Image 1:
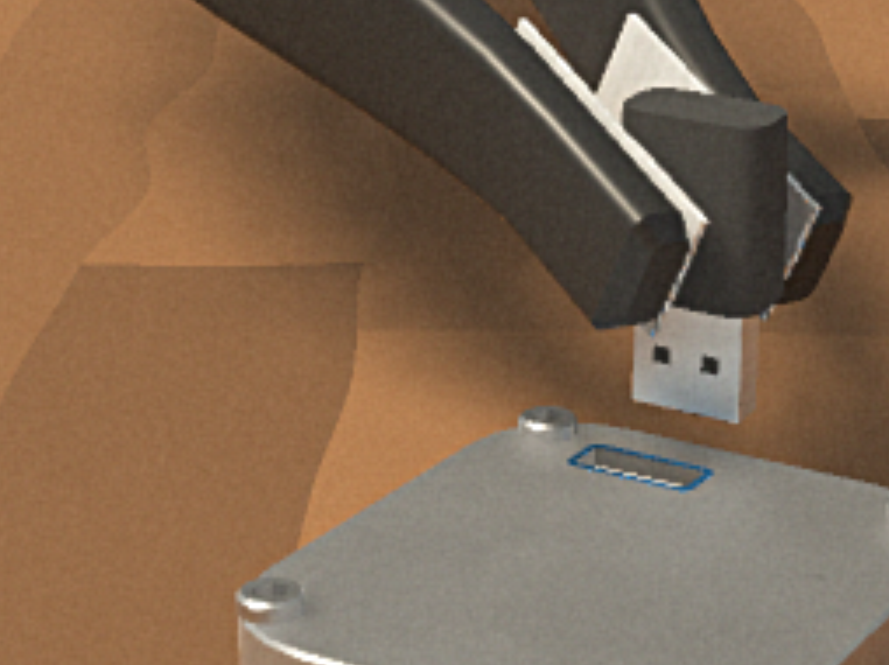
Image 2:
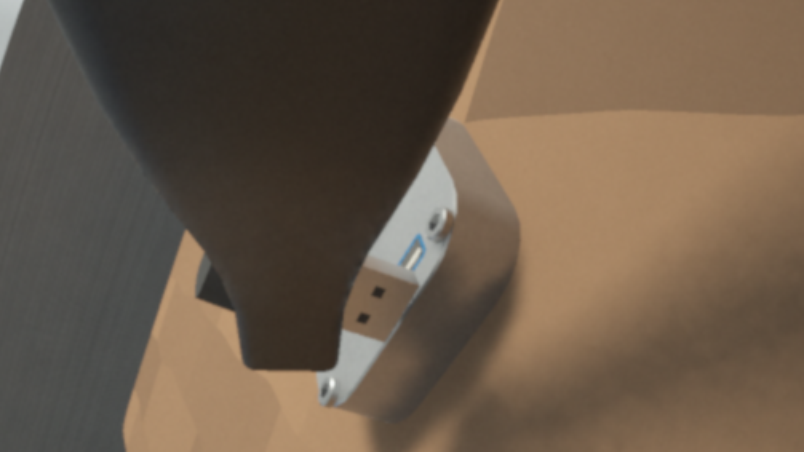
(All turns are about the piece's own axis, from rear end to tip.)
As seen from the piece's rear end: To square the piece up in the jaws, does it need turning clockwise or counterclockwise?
Clockwise
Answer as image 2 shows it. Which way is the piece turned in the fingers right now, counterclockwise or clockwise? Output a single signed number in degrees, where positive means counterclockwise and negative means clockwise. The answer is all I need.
+25
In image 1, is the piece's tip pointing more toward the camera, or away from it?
Away
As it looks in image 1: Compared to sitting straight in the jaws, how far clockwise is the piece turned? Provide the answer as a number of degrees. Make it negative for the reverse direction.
-25
